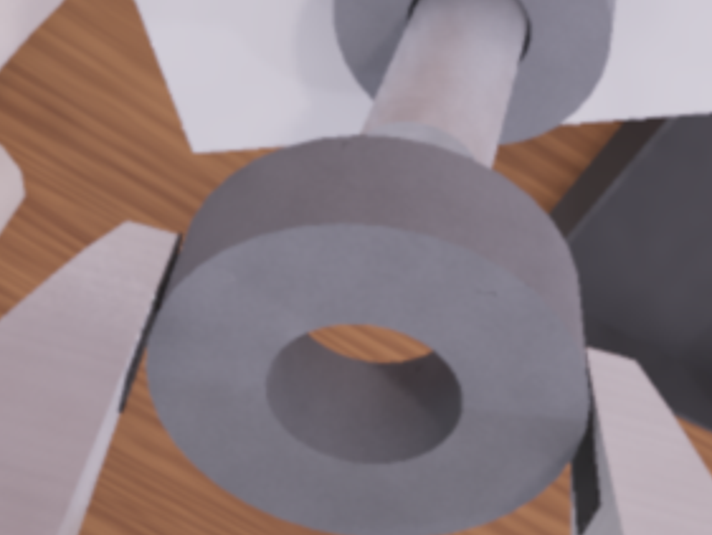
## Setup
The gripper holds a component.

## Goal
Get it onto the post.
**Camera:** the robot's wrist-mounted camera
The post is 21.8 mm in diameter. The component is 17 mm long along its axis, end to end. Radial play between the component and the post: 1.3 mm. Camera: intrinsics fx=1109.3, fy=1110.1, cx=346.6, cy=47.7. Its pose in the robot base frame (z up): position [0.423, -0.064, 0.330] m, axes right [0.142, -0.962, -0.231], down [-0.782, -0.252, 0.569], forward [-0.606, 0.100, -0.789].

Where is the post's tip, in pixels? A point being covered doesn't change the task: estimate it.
(415, 180)
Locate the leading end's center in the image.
(375, 297)
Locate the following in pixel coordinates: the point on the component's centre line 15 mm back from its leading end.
(365, 382)
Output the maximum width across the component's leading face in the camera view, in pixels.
400 px
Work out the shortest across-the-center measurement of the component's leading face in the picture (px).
297 px
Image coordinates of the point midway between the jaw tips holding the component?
(377, 304)
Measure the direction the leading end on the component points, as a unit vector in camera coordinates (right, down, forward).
[0.11, -0.51, 0.85]
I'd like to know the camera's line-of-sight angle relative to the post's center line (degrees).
38°
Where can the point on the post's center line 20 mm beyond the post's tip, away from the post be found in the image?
(386, 263)
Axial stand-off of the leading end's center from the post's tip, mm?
26.9 mm
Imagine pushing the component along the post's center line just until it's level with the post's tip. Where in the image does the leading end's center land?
(416, 180)
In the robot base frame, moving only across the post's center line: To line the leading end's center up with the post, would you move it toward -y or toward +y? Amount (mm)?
+y, 0.2 mm
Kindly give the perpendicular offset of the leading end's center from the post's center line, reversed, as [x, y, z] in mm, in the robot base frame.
[0.0, 0.2, 0.0]
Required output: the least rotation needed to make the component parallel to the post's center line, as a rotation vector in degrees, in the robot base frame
[-8, -1, 1]
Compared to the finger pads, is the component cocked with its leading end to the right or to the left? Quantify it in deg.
0°
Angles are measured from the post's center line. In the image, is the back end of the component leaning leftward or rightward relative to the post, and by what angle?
Rightward, 8°
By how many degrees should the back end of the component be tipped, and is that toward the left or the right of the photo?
8°, toward the left.
